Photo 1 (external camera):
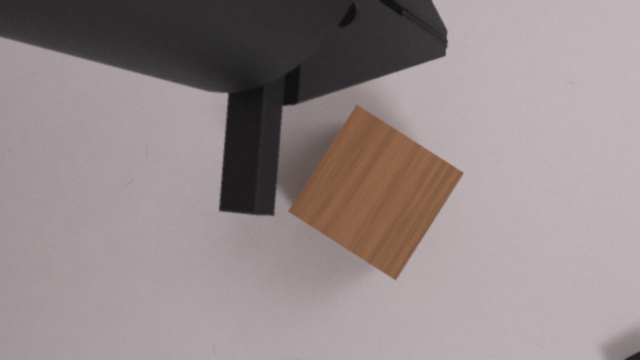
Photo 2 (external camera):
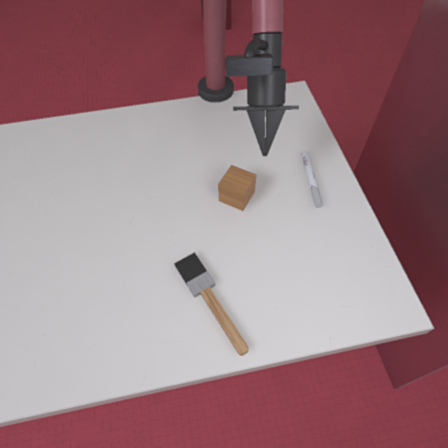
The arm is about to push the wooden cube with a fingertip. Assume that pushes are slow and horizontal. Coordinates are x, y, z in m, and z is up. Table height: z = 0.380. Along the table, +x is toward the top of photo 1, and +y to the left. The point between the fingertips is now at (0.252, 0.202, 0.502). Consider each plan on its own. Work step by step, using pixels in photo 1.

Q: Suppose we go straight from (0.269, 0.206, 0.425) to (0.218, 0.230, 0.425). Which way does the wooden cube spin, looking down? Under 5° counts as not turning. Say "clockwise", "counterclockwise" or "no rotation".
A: Center of mass: (370, 192)
Path: (386, 51) to (333, 166)
Looking along the push, its line passes 0.021 m right of the center of mass.
Pushing on the right turns it counterclockwise.
Answer: counterclockwise

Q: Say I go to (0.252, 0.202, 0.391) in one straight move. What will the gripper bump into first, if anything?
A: Path of the gripper's tip: (428, 45) to (387, 102)
Height above the table: 0.122 m to 0.011 m
After 0.079 m, a finger hits the wooden cube at (360, 107).
Answer: The wooden cube

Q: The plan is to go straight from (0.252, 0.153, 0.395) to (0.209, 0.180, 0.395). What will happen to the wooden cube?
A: Center of mass: (370, 192)
Path: (488, 102) to (433, 188)
Looking along the push, its line passes 0.026 m left of the center of mass.
Pushing on the left turns it clockwise.
Answer: It slides, and turns clockwise by about 25° (seen from above).

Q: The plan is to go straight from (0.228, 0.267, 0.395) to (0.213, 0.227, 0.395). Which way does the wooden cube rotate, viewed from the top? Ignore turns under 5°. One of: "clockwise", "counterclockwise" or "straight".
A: Center of mass: (370, 192)
Path: (256, 150) to (337, 181)
The line of the push goes through the center of mass.
That leaves almost no lever to turn it.
Answer: straight

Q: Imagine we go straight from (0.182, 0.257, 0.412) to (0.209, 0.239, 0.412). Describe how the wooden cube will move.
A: Center of mass: (370, 192)
Path: (274, 246) to (311, 188)
Looking along the push, its line passes 0.024 m left of the center of mass.
Pushing on the left turns it clockwise.
Answer: It slides, and turns clockwise by about 20° (seen from above).

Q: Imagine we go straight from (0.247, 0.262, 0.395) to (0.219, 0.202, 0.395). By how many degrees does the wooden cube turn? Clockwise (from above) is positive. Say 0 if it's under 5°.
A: Center of mass: (370, 192)
Path: (267, 111) to (387, 167)
Looking along the push, its line passes 0.015 m left of the center of mass.
Pushing on the left turns it clockwise.
Answer: 28
